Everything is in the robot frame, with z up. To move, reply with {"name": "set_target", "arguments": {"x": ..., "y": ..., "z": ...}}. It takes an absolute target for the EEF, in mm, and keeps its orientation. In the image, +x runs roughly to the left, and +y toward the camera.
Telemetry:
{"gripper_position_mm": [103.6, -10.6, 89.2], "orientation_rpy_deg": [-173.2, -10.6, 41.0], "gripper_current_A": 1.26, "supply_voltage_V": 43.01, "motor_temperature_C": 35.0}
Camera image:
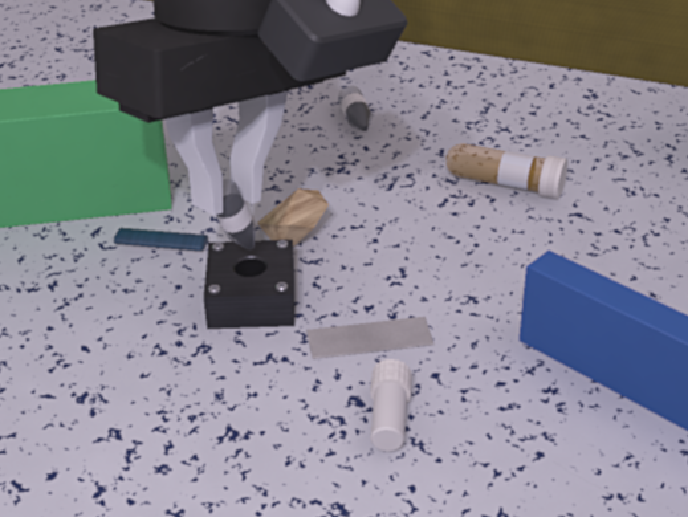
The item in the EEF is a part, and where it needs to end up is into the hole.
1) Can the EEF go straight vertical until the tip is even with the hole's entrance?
{"name": "set_target", "arguments": {"x": 103.6, "y": -10.6, "z": 77.1}}
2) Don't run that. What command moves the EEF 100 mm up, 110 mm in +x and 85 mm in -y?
{"name": "set_target", "arguments": {"x": 213.6, "y": -95.6, "z": 189.2}}
